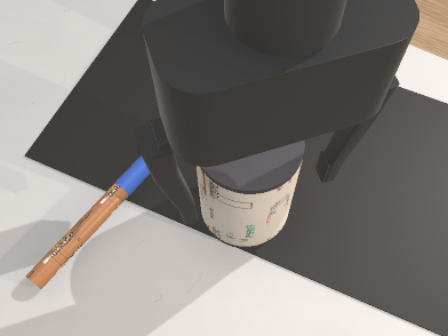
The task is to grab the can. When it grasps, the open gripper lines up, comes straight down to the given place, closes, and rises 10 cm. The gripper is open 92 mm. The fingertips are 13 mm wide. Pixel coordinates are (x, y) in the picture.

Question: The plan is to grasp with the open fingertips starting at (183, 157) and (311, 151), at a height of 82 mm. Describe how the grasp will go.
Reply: It's held firmly, and lifts cleanly.
